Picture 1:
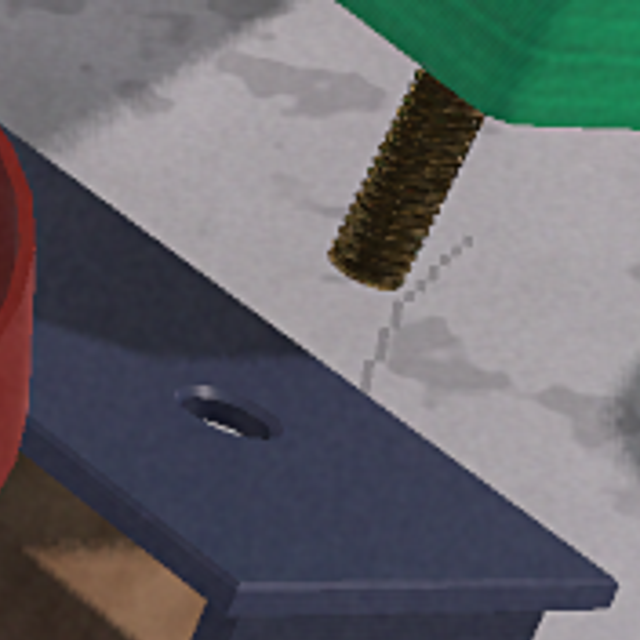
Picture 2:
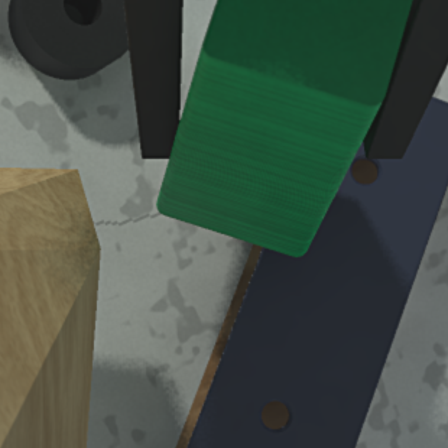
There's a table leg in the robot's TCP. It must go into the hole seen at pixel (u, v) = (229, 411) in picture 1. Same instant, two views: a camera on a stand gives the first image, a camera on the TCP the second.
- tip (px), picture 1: (364, 271)
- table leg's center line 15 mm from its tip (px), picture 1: (455, 84)
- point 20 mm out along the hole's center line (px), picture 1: (340, 136)
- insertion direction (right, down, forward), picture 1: [-0.29, 0.84, 0.46]
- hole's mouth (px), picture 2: (366, 170)
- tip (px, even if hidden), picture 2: (240, 190)
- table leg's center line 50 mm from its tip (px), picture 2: (271, 112)
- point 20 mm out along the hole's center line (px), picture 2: (389, 149)
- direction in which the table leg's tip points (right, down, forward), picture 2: [-0.01, 0.20, 0.98]
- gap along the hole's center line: 3.0 mm
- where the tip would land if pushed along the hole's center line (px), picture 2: (239, 192)
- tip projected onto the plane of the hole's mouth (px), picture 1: (348, 309)
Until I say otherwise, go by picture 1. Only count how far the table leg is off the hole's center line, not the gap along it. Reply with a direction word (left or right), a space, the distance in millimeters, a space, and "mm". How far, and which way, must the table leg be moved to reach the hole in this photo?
left 4.9 mm
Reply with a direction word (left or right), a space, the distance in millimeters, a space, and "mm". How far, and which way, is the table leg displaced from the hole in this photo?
right 4.9 mm
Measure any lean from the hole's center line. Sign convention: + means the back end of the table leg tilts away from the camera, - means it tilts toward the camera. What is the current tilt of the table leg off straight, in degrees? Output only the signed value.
-2
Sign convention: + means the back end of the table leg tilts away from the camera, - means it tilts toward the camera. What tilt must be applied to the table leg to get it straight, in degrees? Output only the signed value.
+2
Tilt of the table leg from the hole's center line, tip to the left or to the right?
left
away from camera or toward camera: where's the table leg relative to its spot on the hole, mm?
away from camera, 29.8 mm
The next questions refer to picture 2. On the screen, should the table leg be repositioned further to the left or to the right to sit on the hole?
It should be repositioned further to the right.
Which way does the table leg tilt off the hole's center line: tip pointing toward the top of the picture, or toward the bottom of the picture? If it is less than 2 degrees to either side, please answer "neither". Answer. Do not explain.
down
